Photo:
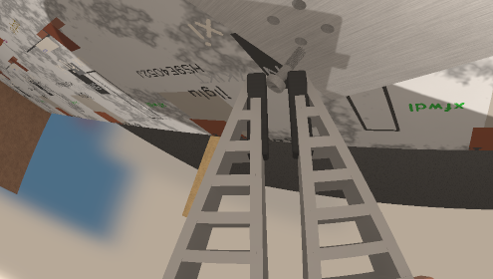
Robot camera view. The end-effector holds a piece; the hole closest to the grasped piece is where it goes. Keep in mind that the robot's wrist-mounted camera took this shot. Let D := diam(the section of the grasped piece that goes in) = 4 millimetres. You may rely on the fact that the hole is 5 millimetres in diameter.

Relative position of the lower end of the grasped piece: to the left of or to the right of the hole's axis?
right

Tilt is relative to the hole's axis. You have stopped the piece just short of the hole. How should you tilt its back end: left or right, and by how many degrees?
Right, 20°

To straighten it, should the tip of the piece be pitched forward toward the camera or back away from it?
The tip should be pitched back away from the camera.

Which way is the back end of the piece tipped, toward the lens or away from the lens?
Away from the lens

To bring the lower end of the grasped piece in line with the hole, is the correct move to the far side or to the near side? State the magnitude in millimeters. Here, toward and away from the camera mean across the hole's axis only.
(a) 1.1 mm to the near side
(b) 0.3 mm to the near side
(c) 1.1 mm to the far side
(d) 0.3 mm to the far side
c
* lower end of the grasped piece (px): (301, 50)
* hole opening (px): (300, 41)
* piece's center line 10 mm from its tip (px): (287, 68)
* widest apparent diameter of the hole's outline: 13 px
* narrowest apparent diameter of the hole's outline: 8 px
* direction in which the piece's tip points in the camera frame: [0.59, -0.74, 0.33]
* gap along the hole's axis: 4.7 mm
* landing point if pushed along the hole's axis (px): (304, 40)
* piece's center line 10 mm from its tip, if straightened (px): (295, 71)
